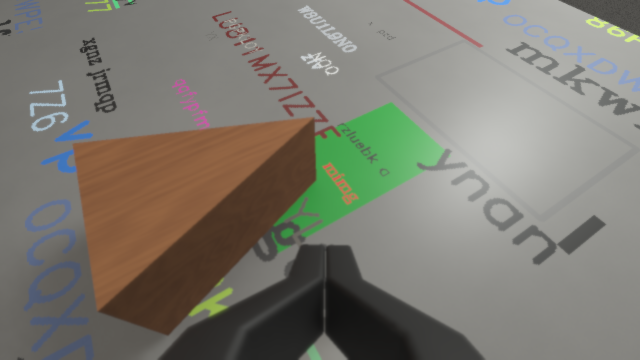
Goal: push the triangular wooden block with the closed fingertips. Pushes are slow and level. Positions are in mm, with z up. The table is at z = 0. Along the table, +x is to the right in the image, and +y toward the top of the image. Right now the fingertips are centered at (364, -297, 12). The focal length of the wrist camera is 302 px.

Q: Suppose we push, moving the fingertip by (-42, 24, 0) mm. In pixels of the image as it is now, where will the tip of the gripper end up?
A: (219, 211)

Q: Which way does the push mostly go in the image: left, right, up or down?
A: left

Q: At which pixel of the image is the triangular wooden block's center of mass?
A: (194, 207)

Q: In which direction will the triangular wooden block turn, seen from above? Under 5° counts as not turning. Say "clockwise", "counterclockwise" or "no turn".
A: counterclockwise

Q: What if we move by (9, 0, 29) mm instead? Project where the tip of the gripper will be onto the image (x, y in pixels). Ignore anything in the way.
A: (357, 237)

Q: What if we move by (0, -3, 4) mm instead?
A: (325, 275)
